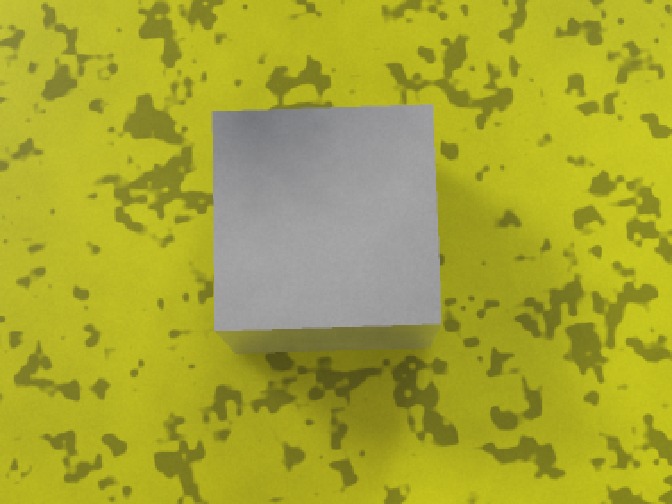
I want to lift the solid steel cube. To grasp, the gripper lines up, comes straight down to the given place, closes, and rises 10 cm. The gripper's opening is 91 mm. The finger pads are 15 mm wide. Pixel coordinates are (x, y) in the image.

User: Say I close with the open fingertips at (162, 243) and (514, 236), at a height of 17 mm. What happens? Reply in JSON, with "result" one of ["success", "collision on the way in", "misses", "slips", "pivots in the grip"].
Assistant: {"result": "success"}
